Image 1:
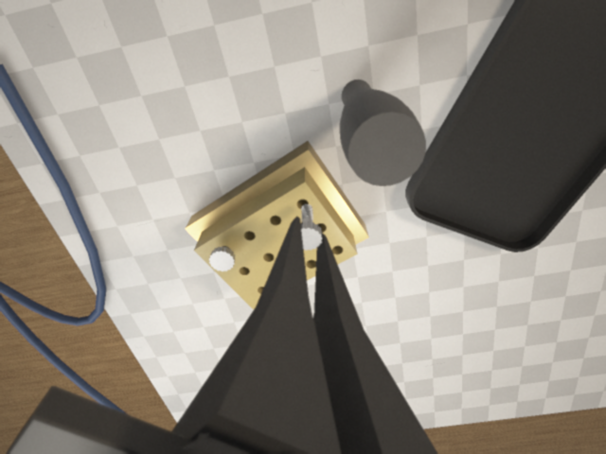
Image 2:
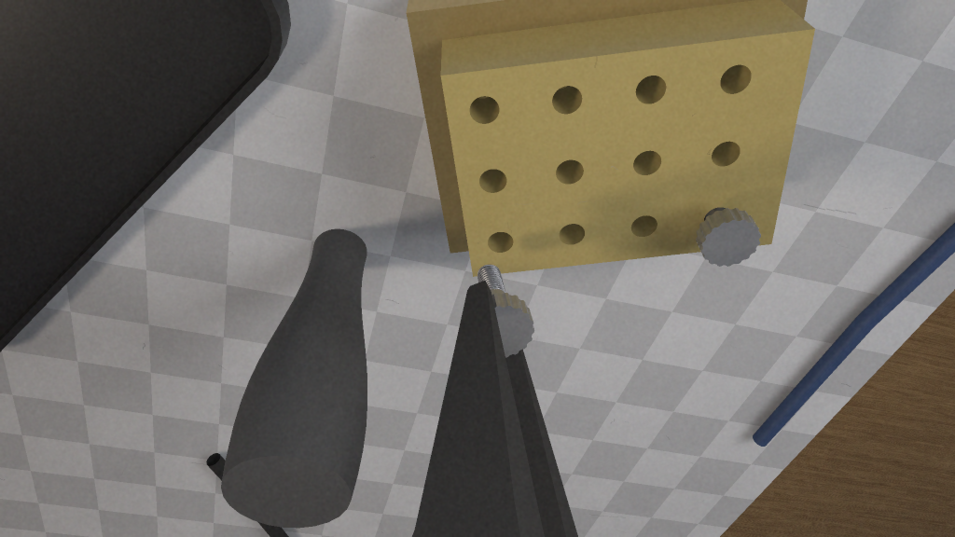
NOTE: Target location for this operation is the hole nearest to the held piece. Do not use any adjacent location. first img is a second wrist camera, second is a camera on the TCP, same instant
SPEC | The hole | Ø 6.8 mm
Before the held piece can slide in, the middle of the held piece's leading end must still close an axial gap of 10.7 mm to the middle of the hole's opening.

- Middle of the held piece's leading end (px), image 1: (307, 208)
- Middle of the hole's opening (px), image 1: (302, 204)
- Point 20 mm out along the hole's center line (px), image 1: (302, 222)
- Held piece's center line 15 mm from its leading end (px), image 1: (307, 226)
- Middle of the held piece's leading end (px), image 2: (488, 273)
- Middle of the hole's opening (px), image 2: (500, 242)
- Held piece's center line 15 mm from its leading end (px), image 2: (496, 307)
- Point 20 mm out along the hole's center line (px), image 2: (504, 292)
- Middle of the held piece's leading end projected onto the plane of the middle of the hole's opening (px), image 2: (487, 248)
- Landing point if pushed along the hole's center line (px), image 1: (306, 199)
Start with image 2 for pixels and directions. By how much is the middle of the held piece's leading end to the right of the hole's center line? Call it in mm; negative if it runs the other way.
-3.6
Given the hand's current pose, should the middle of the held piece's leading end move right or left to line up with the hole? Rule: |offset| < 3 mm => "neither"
Right
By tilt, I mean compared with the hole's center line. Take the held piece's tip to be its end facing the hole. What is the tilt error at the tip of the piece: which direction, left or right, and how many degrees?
Left, 5°
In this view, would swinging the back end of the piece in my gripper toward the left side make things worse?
No
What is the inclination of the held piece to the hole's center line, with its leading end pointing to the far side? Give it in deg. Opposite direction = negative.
7
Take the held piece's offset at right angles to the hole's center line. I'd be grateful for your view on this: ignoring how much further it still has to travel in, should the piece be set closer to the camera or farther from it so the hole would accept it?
closer
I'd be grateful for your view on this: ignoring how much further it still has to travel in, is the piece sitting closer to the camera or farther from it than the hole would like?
farther
